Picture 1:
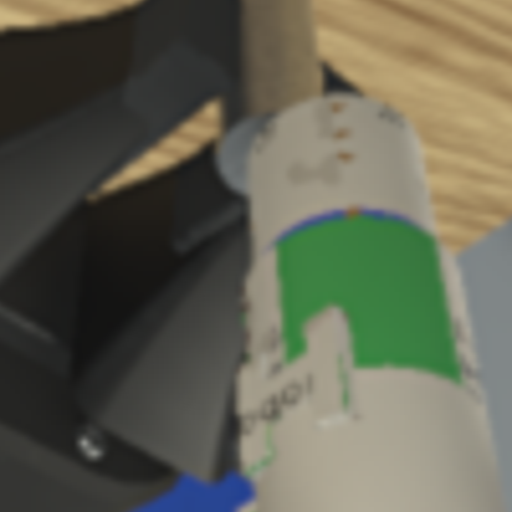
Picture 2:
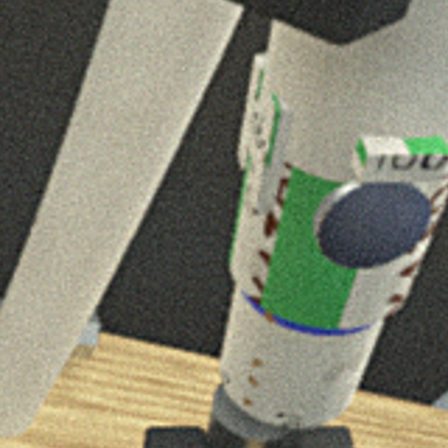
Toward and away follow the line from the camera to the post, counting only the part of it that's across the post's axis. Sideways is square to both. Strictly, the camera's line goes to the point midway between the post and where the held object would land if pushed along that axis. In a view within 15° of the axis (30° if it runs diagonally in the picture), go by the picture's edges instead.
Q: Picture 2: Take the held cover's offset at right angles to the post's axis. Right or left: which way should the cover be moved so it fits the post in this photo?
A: left
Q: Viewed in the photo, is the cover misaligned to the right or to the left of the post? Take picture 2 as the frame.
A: Right
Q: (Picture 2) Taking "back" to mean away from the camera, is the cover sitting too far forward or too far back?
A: too far back
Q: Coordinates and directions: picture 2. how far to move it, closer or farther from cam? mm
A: closer, 6 mm
